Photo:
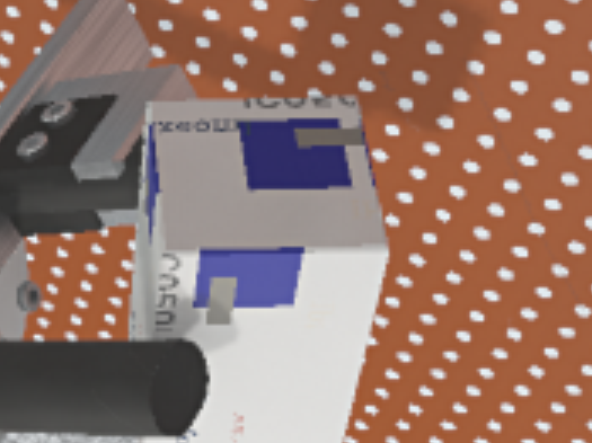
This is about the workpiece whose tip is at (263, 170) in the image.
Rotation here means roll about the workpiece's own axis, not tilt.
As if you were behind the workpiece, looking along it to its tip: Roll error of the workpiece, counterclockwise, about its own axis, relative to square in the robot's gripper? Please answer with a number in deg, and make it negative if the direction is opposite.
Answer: -29
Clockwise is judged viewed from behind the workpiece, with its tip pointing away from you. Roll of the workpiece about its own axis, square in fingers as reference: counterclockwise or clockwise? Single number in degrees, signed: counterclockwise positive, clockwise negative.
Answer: -29
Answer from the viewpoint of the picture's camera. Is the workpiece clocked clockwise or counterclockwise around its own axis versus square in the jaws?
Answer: Counterclockwise
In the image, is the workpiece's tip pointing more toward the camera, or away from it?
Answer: Toward
